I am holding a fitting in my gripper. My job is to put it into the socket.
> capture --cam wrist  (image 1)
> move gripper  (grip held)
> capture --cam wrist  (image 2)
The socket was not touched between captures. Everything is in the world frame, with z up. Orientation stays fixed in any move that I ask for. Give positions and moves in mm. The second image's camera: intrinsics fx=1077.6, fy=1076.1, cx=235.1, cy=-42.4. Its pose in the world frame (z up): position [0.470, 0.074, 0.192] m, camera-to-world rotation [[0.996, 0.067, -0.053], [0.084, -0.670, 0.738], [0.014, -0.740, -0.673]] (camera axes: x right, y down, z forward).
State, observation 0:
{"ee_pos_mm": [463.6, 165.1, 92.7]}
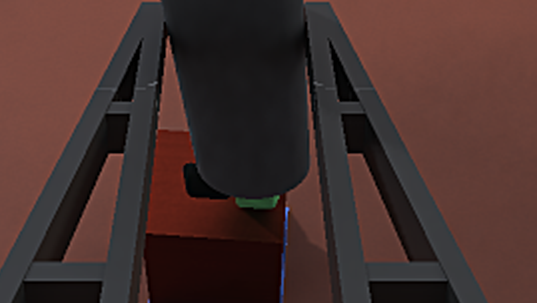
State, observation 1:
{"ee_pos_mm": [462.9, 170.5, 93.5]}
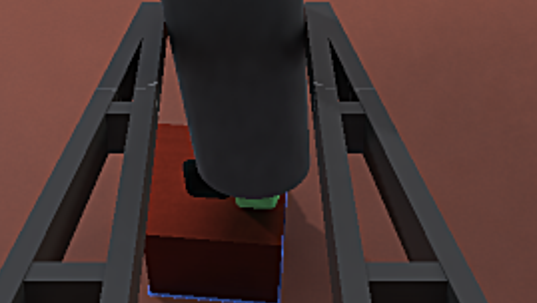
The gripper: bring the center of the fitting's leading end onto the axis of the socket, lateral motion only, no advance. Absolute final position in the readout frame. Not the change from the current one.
[455.2, 172.4, 93.8]
